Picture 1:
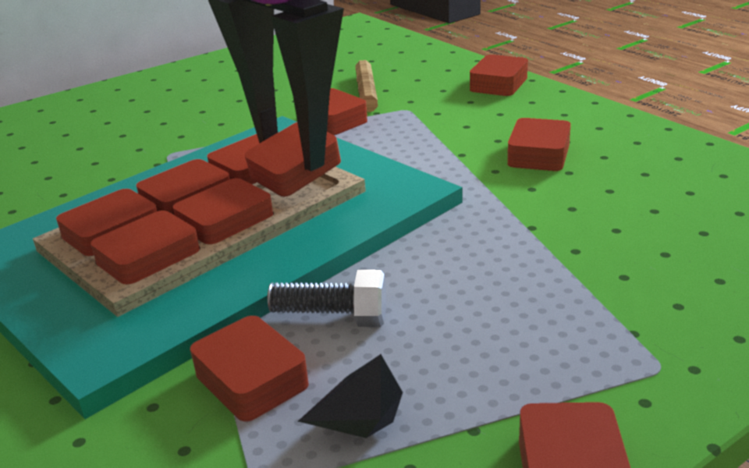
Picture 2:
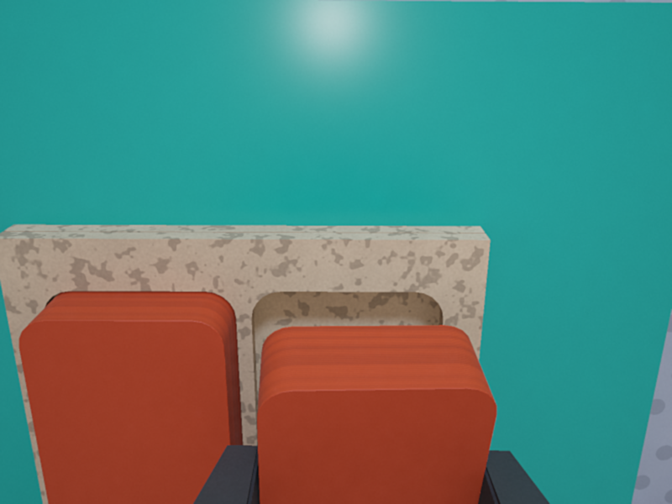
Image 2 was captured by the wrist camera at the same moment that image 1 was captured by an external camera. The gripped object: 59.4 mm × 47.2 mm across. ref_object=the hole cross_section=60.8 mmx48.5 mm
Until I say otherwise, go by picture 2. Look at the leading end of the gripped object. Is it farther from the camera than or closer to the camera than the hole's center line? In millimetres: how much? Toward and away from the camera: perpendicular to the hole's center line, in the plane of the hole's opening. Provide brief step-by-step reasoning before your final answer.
Picture 2: leading end at (362, 426), hole at (346, 396)
Picture 1: leading end at (295, 168), hole at (293, 186)
Let g be the gap along the axis, d the offset away from picture 2's camera, and s the offset to the right in picture 2
s ≈ 3.5 mm
In picture 2 it looks 7.1 mm out along the axis: 0.54 g + 0.84 d - 0.02 s = 7.1
In picture 1 it looks 13.3 mm out along the axis: 0.89 g - 0.29 d - 0.35 s = 13.3
Solving: g = 15.8 mm, d = -1.6 mm
=> closer, 1.6 mm
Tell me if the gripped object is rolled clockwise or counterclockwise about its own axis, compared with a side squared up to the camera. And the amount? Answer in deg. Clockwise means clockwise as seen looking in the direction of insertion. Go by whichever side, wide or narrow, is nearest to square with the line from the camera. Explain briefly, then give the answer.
Across its leading end, its midline runs from (263, 428) to (458, 424)
Square to the camera, that would run from (265, 439) to (459, 413)
So it's rolled about 9° clockwise
=> clockwise, 9°
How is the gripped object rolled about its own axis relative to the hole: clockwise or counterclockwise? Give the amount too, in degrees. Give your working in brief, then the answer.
Across its leading end, its midline runs from (263, 428) to (458, 424)
Matched to the hole, that would run from (263, 429) to (458, 422)
So it's rolled about 1° clockwise
=> clockwise, 1°
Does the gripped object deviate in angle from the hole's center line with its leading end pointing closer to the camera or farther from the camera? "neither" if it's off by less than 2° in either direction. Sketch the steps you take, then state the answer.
Leading end at (362, 426)
20 mm back along its center line: (370, 494)
If it were straight, that would be at (366, 483)
The difference has a component of 12.1 px farther from the camera
At about 3.81 px/mm, that's 12.1 / 3.81 = 3.2 mm
Its rear end leans asin(3.2 / 20) = 9° that way, so its leading end points closer to the camera
=> closer
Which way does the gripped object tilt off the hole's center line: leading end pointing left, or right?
left
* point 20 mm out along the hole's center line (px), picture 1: (290, 163)
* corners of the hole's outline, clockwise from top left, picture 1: (243, 191), (303, 164), (343, 181), (282, 211)
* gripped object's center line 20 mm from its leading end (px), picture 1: (290, 147)
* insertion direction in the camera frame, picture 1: [0.06, 0.85, 0.52]
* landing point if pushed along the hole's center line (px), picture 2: (359, 390)
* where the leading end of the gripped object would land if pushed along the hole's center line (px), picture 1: (298, 187)
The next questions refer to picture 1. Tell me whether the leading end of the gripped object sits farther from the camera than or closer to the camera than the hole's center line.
closer
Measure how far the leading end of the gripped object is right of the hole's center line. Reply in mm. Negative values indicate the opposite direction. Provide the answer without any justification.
3.6
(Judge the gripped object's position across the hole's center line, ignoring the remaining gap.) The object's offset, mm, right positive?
3.6 mm
